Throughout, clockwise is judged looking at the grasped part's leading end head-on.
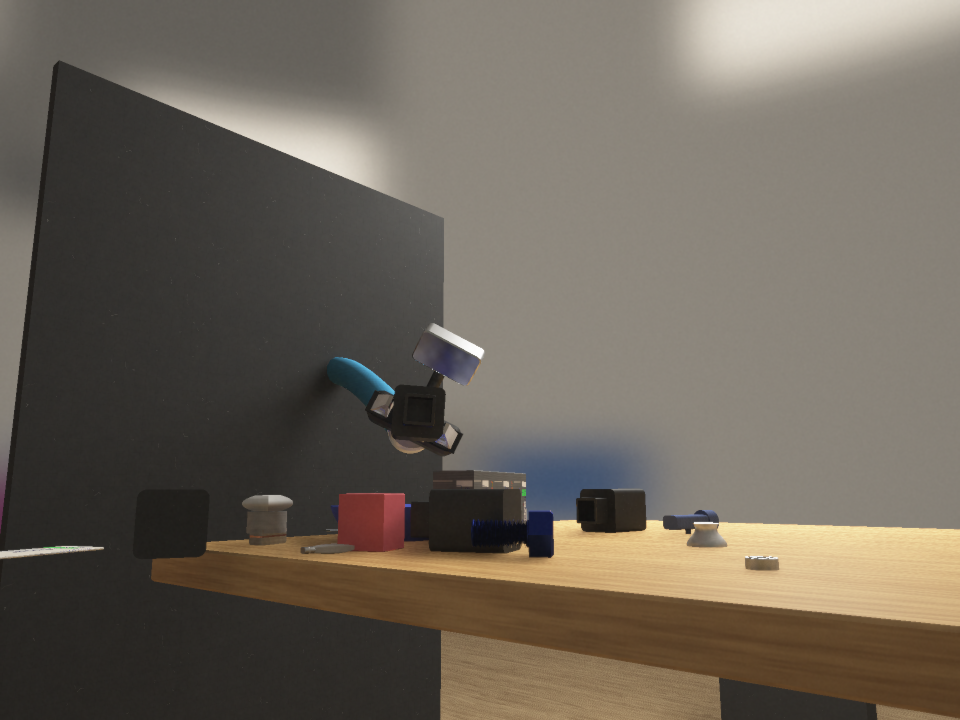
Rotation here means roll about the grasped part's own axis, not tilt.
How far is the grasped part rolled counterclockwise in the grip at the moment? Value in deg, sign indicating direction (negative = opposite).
22
